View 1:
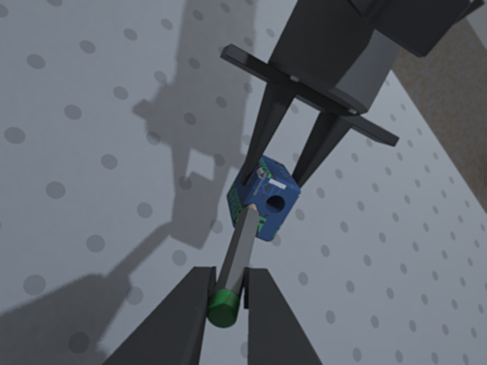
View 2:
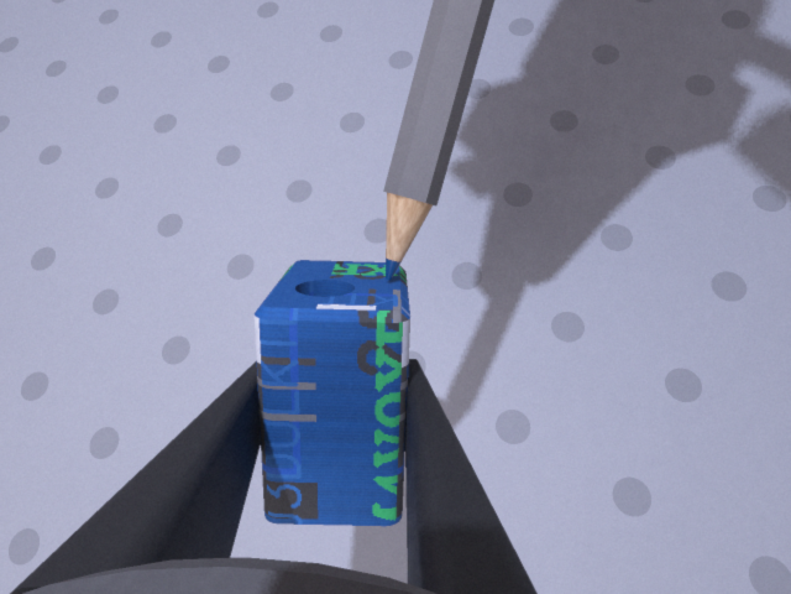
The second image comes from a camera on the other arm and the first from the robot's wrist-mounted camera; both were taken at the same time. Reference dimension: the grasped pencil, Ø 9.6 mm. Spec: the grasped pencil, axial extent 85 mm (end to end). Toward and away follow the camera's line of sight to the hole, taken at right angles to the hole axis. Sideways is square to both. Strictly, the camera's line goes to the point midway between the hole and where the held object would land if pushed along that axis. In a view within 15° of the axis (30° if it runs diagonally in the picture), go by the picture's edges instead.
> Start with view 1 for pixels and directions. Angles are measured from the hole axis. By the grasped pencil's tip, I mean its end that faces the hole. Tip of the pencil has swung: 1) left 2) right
2
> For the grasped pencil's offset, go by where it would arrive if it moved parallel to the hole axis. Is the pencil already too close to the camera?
Yes
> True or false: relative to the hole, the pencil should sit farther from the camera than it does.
True
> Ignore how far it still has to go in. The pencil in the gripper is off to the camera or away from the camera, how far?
To the camera, 5.6 mm.
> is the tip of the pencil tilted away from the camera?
yes
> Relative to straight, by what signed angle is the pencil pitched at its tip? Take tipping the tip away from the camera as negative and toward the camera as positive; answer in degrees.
-6°
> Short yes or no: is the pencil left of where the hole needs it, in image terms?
Yes
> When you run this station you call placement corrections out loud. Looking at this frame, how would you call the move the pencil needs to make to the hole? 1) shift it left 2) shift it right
2
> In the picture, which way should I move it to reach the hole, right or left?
right
